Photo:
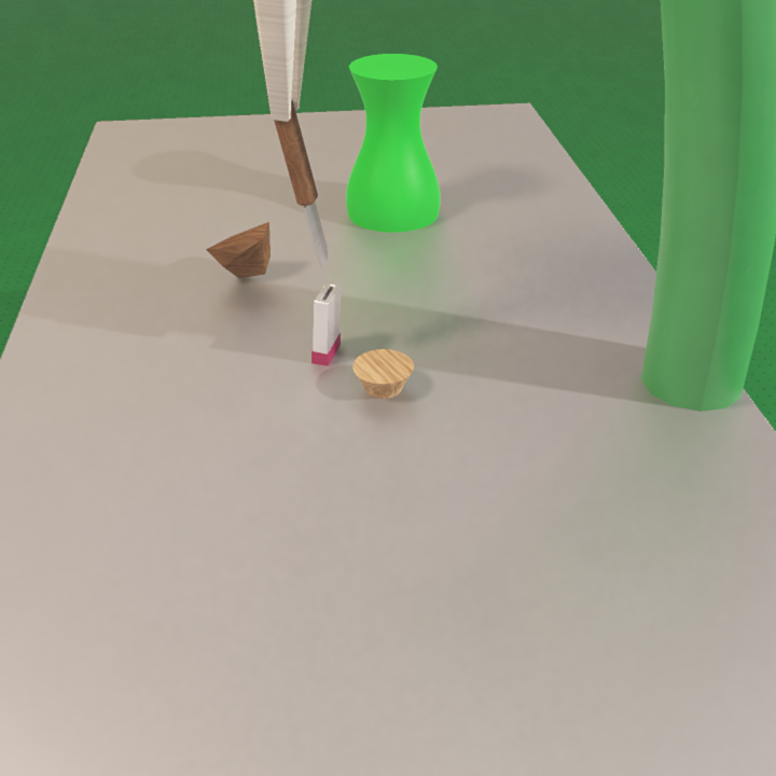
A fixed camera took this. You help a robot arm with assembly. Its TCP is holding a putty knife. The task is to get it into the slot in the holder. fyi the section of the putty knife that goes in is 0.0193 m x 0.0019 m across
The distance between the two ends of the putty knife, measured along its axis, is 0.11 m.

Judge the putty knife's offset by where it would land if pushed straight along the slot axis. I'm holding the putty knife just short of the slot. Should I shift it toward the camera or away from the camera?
I should shift it away from the camera.

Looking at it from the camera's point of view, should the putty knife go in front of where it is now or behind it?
behind

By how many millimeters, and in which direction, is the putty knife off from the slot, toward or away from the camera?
2 mm toward the camera

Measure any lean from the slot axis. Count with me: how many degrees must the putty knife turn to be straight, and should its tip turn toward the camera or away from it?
7.5 degrees, away from the camera.

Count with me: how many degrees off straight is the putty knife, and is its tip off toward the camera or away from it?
7.5 degrees, toward the camera.

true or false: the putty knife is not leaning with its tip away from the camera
true

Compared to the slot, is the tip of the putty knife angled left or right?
Right.

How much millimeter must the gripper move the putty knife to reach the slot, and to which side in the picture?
3 mm to the right

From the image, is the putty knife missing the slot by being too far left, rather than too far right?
Yes

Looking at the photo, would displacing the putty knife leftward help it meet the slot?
No
